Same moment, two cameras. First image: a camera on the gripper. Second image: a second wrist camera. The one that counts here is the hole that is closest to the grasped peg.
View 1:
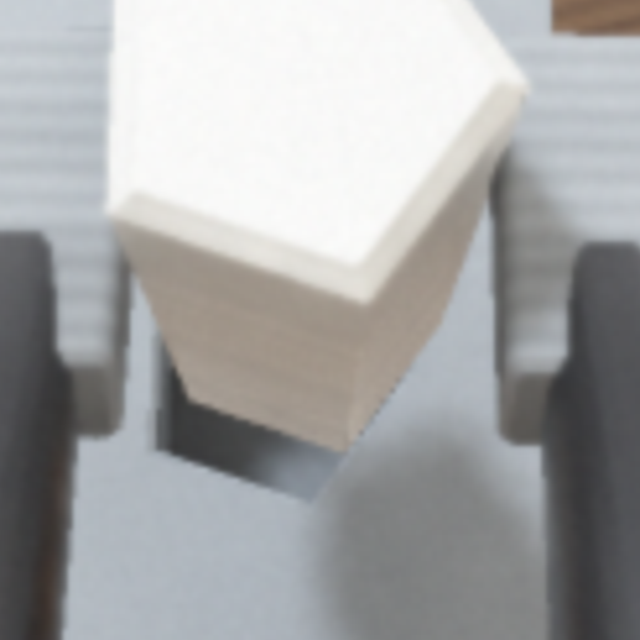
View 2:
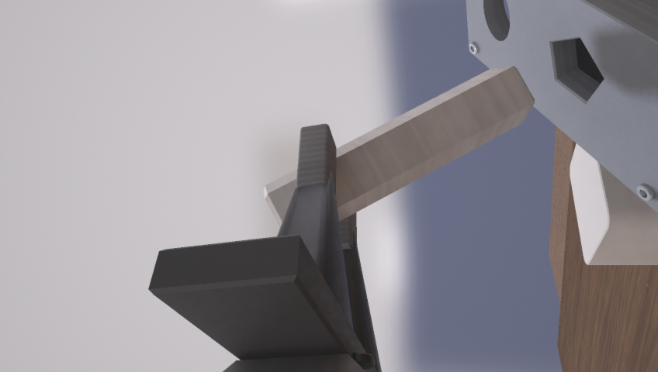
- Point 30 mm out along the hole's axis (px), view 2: (483, 117)
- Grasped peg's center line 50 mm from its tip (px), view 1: (301, 190)
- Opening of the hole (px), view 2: (574, 69)

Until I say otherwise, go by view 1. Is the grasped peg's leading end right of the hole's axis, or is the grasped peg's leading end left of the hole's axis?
Right

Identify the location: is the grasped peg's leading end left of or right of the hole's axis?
Right
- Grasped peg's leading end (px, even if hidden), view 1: (304, 323)
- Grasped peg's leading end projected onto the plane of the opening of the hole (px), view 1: (321, 368)

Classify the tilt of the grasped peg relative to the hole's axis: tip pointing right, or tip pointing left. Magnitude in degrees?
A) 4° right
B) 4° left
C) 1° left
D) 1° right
B
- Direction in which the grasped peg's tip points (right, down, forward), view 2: [0.88, -0.46, 0.10]
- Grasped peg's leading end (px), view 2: (514, 91)
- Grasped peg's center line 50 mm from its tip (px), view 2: (359, 172)
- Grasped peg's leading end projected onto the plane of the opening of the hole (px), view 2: (575, 58)
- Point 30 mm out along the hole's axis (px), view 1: (233, 295)
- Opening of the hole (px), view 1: (269, 368)
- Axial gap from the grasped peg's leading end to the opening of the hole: 19.9 mm

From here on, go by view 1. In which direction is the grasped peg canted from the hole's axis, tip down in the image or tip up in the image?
Up

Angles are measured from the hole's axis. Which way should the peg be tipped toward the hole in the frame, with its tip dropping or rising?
dropping
